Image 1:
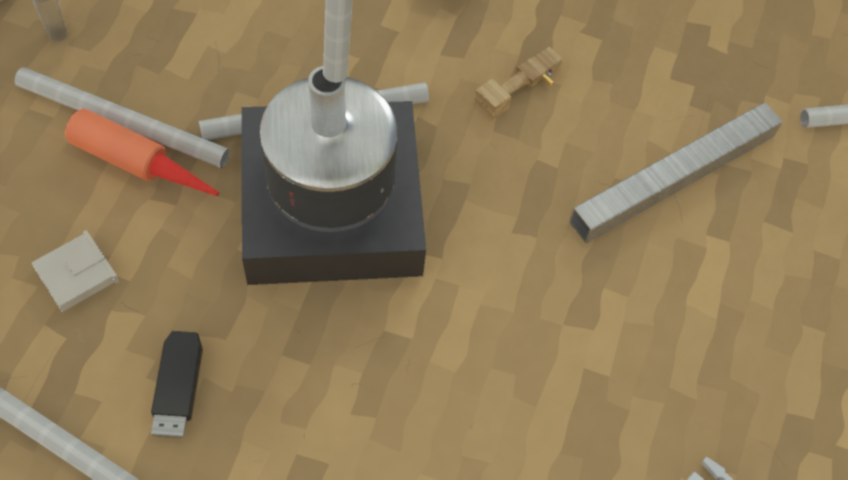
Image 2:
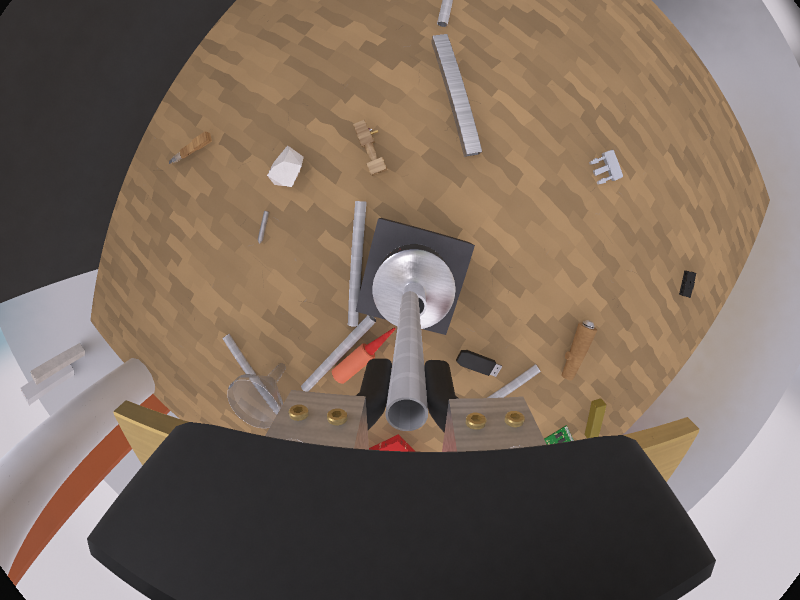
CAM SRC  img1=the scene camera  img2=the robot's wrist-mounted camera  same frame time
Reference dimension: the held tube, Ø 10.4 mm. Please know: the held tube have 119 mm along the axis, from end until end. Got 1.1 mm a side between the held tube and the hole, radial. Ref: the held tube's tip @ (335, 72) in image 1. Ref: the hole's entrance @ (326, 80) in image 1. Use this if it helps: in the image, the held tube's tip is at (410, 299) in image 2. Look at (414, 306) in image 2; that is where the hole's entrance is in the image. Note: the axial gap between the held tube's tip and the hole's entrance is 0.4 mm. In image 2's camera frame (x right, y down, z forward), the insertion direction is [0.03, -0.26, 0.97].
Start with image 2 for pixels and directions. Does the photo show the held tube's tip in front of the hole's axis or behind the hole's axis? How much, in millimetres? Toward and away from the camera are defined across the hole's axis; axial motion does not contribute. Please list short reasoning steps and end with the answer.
Image 2: leading end at (410, 299), hole at (414, 306)
Image 1: leading end at (335, 72), hole at (326, 80)
Let g be the gap along the axis, d the offset away from image 2's camera, and s the offset to the right in image 2
s ≈ -2.6 mm
In image 2 it looks -4.2 mm out along the axis: 0.31 g + 0.95 d + 0.02 s = -4.2
In image 1 it looks 3.2 mm out along the axis: 0.6 g - 0.21 d - 0.77 s = 3.2
Solving: g = 0.4 mm, d = -4.5 mm
Answer: in front, 4.5 mm
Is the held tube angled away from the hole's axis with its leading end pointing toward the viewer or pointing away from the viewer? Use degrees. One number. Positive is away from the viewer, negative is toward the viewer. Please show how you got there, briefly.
If it were straight, the held tube would be seen about 17° from end-on
It's seen about 14° from end-on
Its tail end leans 17 - 14 = 3° toward the viewer, so its leading end points away from the viewer
Answer: 3
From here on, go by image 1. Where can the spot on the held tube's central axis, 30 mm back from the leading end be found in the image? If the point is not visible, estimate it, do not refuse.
(337, 25)
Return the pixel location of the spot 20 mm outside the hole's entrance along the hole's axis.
(325, 50)
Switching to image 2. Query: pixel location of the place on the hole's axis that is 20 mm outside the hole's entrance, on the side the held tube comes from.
(414, 317)
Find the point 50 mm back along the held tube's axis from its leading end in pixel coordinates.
(409, 325)
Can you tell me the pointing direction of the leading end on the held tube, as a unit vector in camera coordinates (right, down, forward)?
[0.03, -0.21, 0.98]
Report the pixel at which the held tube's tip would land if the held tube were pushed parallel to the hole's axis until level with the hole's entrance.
(410, 299)
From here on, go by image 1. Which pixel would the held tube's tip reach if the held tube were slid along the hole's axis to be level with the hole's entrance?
(335, 73)
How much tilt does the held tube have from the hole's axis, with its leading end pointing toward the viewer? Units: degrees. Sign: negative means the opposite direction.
1
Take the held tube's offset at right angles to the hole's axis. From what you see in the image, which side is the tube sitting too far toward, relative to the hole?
The right
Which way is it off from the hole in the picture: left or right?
Right
